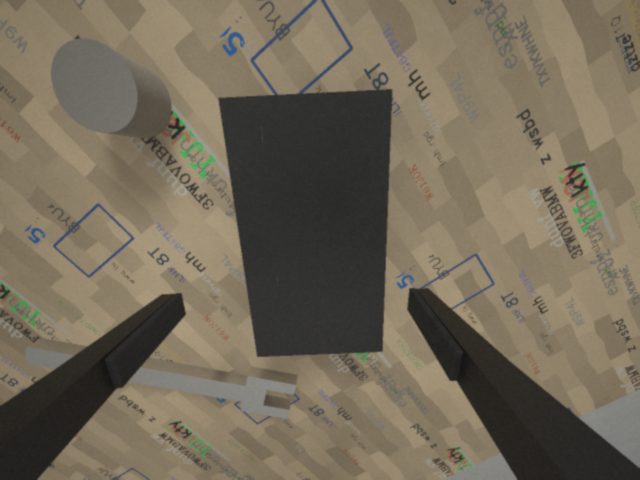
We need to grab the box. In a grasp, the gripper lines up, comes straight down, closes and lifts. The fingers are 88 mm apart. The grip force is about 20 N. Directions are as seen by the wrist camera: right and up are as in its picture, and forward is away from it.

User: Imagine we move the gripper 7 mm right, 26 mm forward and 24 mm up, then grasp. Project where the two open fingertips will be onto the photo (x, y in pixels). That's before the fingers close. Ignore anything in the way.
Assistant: (226, 241) and (402, 237)

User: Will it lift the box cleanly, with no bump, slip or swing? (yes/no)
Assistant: yes

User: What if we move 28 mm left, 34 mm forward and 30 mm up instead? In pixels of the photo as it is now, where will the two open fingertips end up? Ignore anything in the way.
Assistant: (166, 230) and (332, 226)

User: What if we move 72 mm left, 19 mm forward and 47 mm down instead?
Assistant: (55, 391) and (241, 387)

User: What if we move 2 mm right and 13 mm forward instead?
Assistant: (203, 296) and (400, 291)

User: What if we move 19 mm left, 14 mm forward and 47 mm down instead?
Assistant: (158, 400) and (354, 396)

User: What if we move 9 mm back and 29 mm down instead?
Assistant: (171, 389) and (416, 383)

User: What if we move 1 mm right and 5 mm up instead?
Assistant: (187, 290) and (410, 285)
